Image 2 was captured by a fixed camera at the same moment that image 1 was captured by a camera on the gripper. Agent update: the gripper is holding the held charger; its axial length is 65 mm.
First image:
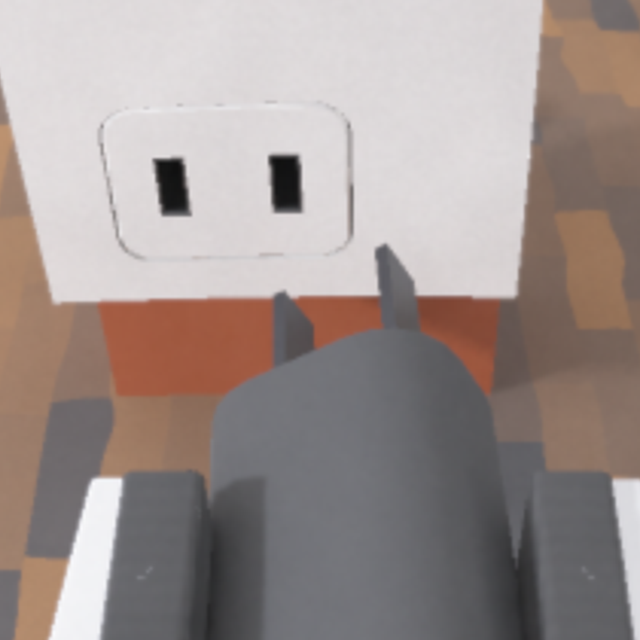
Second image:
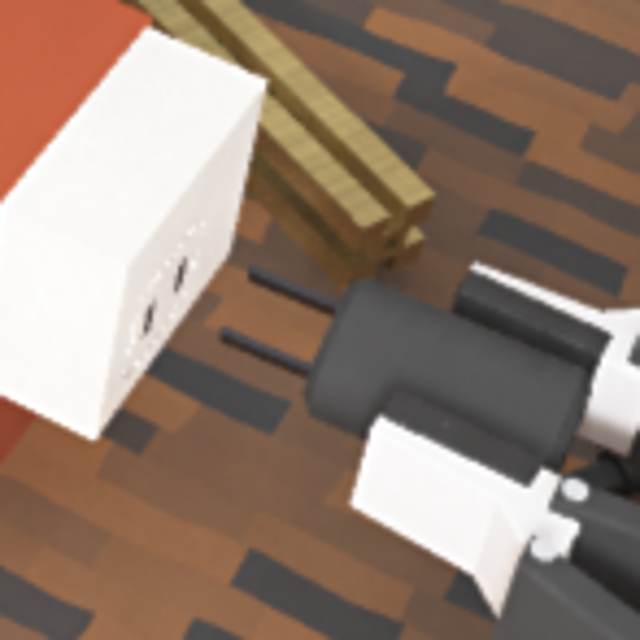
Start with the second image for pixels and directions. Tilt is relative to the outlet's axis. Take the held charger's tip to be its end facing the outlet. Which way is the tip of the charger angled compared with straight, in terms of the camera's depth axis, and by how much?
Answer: Toward the camera, 2°

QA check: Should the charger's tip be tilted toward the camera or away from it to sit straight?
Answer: The tip should be tilted 2° away from the camera.

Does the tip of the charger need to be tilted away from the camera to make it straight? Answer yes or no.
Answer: yes

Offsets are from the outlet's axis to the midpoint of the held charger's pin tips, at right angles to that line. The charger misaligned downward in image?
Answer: No

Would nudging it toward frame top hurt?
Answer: Yes

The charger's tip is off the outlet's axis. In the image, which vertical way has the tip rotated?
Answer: Down

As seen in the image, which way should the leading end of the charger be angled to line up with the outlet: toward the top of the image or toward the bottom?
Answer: top

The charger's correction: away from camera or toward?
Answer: Toward the camera.

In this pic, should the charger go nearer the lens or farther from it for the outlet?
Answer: Nearer

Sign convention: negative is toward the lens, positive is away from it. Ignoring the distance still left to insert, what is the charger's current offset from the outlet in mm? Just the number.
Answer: 13.6
